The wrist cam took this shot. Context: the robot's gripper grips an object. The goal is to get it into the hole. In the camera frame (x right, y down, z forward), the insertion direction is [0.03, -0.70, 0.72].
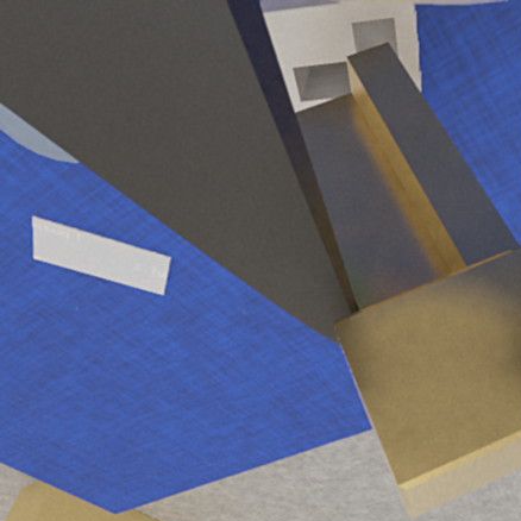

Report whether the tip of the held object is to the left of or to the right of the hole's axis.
left
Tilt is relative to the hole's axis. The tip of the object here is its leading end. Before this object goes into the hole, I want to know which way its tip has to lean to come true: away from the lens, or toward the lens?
Away from the lens
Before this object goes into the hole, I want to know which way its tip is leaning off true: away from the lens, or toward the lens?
Toward the lens
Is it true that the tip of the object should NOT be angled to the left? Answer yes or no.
yes
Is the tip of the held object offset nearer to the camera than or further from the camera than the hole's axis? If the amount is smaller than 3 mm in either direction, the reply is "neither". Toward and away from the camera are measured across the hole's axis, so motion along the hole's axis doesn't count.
nearer
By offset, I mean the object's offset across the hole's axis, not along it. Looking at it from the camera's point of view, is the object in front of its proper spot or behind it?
front
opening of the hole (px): (347, 79)
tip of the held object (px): (336, 112)
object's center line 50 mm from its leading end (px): (405, 243)
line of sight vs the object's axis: 45 degrees
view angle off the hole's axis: 24 degrees
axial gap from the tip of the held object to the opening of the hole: 39.3 mm
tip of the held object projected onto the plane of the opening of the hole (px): (346, 59)
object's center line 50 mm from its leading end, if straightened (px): (318, 215)
